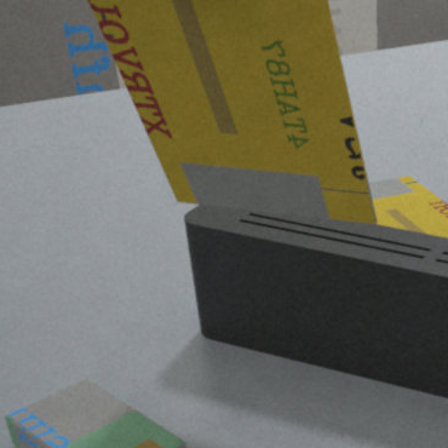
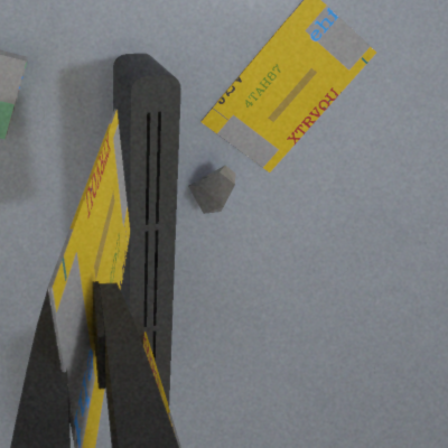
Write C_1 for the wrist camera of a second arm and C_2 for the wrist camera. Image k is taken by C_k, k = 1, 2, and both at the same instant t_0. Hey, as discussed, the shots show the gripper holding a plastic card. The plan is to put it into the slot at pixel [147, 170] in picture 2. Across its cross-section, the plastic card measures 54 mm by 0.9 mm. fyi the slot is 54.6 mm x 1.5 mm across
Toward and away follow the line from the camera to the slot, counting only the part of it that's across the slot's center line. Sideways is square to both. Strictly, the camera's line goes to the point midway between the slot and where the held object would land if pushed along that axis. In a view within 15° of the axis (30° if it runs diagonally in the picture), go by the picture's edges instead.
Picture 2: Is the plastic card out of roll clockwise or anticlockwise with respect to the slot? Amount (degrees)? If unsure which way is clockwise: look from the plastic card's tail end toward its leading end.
Anticlockwise, 6 deg
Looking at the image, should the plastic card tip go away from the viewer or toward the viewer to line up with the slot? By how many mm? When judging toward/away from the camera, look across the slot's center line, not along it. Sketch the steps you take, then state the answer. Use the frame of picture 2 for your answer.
Picture 2: leading end at (122, 172), slot at (147, 170)
Picture 1: leading end at (274, 212), slot at (329, 238)
Let g be the gap along the axis, d the offset away from picture 2's camera, and s the offset to the right in picture 2
s ≈ -9.7 mm
In picture 2 it looks -4.0 mm out along the axis: 0.57 g + 0.82 d + 0.04 s = -4.0
In picture 1 it looks 6.7 mm out along the axis: 0.91 g - 0.04 d + 0.41 s = 6.7
Solving: g = 11.2 mm, d = -12.2 mm
Answer: Away, 12.2 mm
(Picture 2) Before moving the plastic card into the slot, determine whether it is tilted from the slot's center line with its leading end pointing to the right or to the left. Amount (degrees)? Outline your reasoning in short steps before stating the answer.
Leading end at (122, 172)
50 mm back along its center line: (100, 266)
If it were straight, that would be at (163, 268)
The difference has a component of 55.8 px to the left
At about 3.56 px/mm, that's 55.8 / 3.56 = 15.7 mm
Its tail end leans asin(15.7 / 50) = 18° that way, so its leading end points to the right
Answer: Right, 18 deg
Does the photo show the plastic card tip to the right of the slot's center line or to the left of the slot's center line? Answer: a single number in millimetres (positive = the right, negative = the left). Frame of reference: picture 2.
-9.7
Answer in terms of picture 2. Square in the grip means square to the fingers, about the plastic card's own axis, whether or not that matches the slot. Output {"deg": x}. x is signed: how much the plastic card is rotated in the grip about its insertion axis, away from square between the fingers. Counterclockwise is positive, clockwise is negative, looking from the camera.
{"deg": 6}
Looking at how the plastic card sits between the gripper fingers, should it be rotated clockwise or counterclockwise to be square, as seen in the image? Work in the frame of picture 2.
Clockwise
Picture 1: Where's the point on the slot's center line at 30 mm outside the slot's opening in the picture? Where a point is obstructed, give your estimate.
(323, 124)
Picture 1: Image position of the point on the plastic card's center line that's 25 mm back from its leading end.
(246, 127)
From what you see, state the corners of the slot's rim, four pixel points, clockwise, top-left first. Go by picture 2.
(146, 114), (150, 114), (148, 223), (145, 223)
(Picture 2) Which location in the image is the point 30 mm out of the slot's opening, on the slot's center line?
(171, 214)
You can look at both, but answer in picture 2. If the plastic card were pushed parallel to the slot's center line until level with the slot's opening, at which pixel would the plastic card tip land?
(116, 158)
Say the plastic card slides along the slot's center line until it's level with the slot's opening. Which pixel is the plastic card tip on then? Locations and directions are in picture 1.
(278, 253)
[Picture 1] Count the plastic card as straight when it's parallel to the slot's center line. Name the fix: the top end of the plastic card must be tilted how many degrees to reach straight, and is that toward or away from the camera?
17 degrees away from the camera
